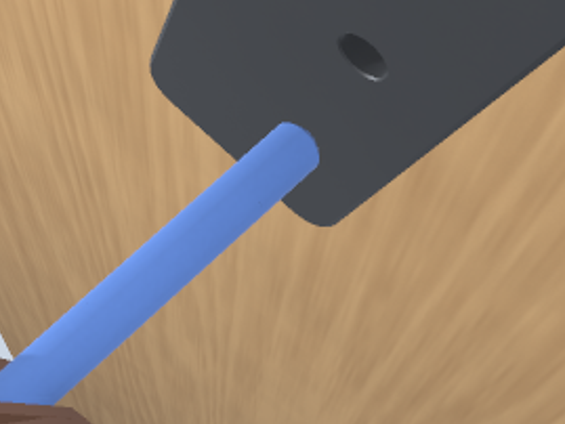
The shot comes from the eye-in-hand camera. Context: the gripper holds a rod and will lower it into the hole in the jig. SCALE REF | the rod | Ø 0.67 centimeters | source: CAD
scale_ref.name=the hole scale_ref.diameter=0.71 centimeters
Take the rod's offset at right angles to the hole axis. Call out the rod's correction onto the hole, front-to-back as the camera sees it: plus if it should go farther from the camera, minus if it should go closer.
+1 mm

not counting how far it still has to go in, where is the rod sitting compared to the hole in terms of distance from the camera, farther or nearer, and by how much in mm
nearer, 1 mm

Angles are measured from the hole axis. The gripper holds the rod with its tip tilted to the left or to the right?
The tip is tilted to the right.

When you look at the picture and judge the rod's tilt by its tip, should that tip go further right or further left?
The tip should go further left.

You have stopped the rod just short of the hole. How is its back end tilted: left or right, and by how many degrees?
Left, 6°

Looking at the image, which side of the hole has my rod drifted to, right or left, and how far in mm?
Right, 1 mm

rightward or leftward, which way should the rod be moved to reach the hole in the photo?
leftward

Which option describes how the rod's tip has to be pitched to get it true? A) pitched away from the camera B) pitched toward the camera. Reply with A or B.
B
